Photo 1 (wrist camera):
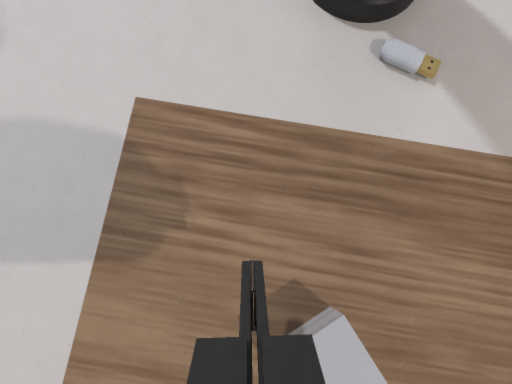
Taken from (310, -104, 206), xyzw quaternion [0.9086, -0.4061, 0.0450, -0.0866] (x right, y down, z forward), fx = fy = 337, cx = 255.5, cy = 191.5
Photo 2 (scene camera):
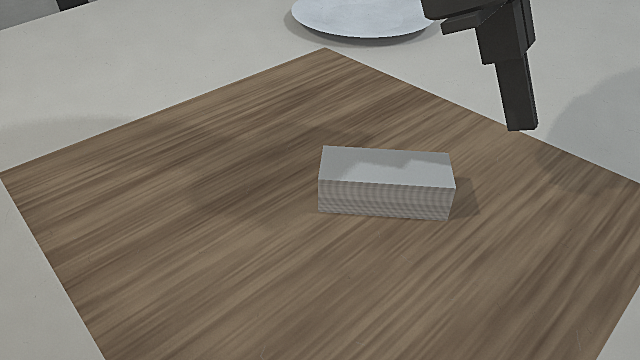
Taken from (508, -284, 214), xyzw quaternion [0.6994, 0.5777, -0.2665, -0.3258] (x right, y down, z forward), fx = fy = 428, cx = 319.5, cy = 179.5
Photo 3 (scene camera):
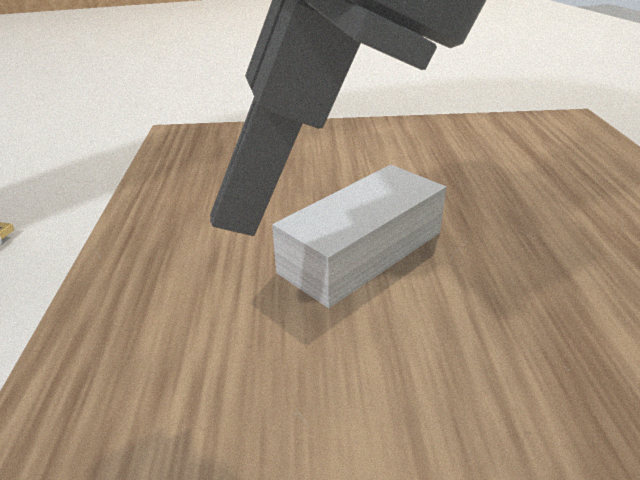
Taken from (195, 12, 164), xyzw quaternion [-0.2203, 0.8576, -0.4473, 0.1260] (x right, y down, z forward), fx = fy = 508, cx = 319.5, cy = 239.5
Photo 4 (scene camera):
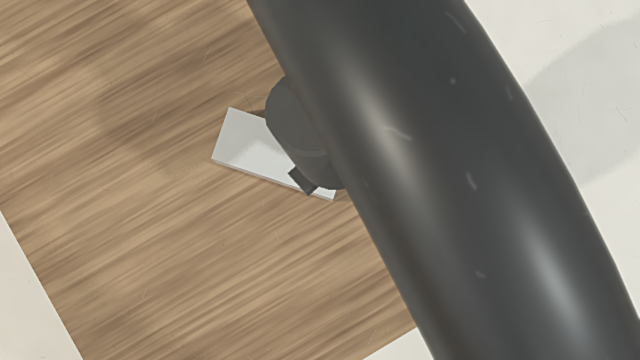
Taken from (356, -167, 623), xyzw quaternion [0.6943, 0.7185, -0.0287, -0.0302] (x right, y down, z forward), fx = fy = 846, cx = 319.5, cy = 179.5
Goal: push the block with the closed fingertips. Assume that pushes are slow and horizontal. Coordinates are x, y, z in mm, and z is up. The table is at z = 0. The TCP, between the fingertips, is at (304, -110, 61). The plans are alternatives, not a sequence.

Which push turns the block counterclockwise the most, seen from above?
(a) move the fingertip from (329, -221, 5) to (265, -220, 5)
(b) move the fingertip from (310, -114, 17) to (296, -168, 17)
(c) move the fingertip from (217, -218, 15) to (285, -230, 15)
(c)

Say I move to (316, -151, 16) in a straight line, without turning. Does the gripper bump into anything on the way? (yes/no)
yes

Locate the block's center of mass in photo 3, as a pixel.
(363, 228)

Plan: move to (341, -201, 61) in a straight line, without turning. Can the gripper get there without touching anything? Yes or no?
Yes

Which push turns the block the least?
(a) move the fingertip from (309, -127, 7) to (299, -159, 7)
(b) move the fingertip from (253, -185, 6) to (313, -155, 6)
(a)

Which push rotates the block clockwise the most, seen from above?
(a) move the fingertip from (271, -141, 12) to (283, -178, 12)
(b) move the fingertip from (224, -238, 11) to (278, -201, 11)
(a)

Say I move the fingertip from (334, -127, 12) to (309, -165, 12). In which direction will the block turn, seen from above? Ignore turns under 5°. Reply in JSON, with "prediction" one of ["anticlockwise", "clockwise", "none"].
{"prediction": "none"}

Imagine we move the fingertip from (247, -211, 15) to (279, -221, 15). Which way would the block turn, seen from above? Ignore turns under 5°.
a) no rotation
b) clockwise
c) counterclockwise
c

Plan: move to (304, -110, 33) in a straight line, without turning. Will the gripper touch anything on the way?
No

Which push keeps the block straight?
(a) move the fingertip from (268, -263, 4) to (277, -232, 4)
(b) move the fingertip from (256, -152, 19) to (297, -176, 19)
(a)

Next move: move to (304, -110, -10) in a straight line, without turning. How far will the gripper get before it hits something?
About 57 mm

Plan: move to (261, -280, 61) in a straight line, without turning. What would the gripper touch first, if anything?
Nothing
